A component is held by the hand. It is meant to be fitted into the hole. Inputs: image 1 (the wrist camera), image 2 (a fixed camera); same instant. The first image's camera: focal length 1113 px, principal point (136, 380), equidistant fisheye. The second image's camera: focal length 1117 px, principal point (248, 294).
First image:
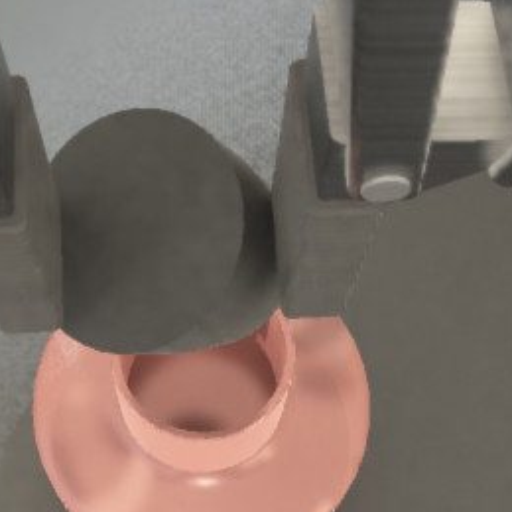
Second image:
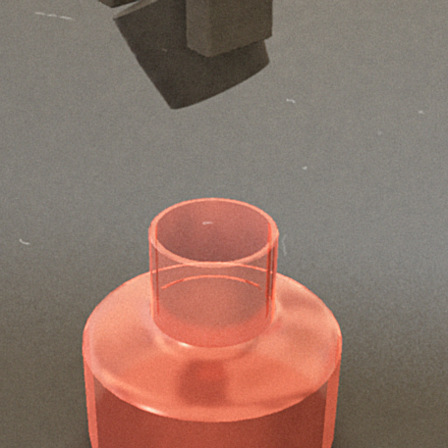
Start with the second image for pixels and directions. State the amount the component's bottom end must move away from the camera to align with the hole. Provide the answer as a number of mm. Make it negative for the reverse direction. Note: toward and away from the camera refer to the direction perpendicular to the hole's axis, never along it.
0

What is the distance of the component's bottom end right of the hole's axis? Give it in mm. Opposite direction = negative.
1

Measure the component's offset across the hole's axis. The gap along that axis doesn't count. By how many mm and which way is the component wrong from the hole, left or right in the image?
1 mm right

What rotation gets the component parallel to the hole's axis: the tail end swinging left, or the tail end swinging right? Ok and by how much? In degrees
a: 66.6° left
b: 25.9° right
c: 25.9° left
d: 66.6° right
b

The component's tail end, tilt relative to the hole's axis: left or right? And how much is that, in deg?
Left, 25.9°

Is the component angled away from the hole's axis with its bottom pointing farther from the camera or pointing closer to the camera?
Closer

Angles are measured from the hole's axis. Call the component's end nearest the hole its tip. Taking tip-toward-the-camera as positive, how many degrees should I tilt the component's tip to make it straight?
-15.3 degrees

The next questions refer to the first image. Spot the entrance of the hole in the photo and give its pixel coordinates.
(202, 350)

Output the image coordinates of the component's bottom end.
(212, 256)

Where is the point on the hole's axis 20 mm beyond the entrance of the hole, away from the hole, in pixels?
(203, 311)

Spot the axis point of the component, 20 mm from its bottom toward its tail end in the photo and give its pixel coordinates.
(144, 234)

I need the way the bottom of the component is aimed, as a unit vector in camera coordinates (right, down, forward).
[0.49, 0.05, 0.87]

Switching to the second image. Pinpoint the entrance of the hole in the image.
(213, 230)

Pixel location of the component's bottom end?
(219, 84)

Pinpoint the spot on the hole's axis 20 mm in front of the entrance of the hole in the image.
(214, 160)

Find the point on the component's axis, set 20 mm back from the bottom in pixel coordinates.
(182, 4)

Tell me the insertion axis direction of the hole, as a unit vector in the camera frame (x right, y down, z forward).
[-0.03, 0.82, 0.58]

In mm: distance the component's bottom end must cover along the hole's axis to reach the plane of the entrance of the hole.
40 mm

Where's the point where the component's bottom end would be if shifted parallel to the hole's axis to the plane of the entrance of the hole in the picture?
(218, 231)

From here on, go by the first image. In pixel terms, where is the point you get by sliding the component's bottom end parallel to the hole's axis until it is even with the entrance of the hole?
(208, 347)
